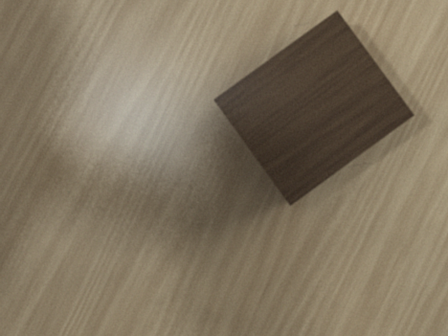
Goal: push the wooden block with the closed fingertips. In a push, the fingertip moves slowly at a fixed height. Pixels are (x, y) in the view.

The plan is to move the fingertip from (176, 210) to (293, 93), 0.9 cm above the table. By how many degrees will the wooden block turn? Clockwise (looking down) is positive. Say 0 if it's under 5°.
23
